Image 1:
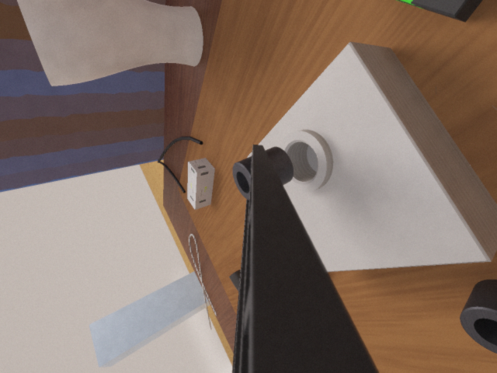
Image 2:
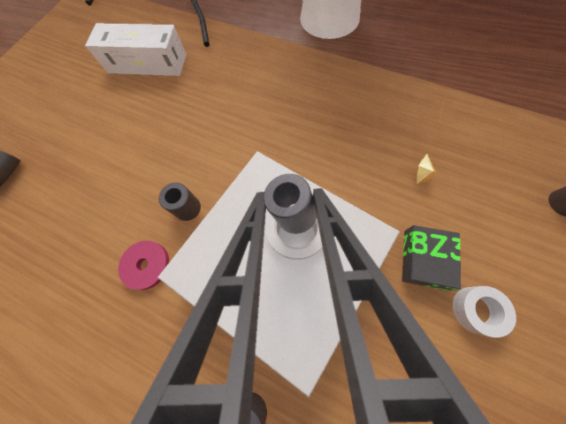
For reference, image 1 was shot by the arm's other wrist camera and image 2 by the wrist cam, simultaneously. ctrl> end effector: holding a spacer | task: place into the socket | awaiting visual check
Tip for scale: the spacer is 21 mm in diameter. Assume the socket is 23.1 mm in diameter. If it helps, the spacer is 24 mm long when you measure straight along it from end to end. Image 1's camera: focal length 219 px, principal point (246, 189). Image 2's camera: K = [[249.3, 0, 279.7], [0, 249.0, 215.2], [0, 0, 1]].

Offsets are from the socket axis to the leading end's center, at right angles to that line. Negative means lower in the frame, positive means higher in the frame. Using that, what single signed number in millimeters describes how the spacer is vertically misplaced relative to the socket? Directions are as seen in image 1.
+1.9 mm
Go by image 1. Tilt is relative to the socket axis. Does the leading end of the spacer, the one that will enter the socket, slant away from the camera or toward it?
toward
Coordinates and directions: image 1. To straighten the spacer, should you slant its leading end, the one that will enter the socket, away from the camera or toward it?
away
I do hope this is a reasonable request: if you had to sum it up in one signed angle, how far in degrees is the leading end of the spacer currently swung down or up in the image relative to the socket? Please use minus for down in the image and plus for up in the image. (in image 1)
+7.1°
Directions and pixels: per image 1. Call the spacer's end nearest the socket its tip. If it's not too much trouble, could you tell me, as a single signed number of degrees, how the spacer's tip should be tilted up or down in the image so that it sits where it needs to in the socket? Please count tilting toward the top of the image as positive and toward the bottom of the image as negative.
-7.1°
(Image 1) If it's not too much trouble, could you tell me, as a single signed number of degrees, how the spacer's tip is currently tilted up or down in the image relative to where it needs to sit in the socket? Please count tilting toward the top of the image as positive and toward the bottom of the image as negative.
+7.1°
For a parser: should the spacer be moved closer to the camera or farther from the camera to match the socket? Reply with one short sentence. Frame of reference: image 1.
It should be moved closer to the camera.
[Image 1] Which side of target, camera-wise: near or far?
Far.
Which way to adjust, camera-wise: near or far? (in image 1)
Near.
